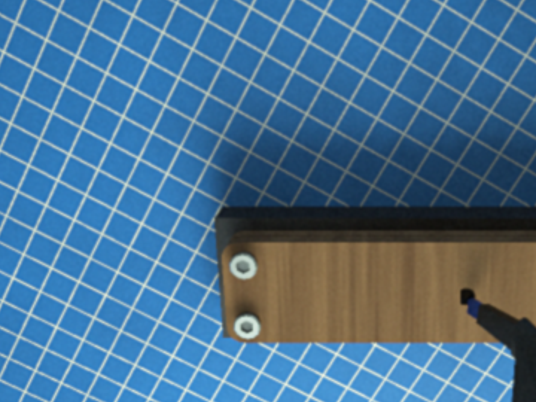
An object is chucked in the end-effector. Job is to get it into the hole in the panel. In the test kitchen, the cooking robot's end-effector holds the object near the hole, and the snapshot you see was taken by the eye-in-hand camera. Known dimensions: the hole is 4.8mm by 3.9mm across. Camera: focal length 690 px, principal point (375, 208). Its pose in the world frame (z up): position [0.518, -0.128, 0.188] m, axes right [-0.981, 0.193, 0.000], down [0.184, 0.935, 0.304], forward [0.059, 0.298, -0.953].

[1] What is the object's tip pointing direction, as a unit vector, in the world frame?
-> [0.45, -0.08, -0.89]
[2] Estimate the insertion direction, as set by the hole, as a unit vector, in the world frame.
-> [0.00, 0.00, -1.00]
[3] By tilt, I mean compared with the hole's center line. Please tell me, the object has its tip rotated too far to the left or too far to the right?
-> Too far to the left.
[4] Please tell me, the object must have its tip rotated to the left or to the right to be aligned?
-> To the right.
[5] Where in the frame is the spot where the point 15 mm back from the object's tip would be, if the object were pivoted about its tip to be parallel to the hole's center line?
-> (480, 335)
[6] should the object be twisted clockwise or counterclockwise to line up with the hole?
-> counterclockwise
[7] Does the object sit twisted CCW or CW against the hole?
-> It sits twisted 9° CW.
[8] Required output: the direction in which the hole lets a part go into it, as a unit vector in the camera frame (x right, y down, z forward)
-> [0.00, -0.30, 0.95]
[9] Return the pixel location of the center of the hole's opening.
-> (466, 296)
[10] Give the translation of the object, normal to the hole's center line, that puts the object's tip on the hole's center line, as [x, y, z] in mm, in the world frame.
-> [0.8, -1.2, 0.0]
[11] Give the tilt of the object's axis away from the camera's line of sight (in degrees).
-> 43°
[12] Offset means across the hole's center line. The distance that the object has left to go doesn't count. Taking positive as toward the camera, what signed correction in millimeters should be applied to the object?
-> +1.3 mm
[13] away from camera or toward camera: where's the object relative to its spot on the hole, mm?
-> away from camera, 1.3 mm
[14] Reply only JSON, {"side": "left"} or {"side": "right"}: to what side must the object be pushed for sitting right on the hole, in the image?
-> {"side": "left"}
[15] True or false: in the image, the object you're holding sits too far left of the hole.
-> False
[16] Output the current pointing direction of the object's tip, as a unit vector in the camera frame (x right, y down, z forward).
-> [-0.46, -0.26, 0.85]
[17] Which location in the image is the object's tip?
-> (471, 306)
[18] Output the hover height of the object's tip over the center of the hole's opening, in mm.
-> 3.0 mm
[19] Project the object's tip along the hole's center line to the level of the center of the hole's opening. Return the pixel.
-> (469, 300)
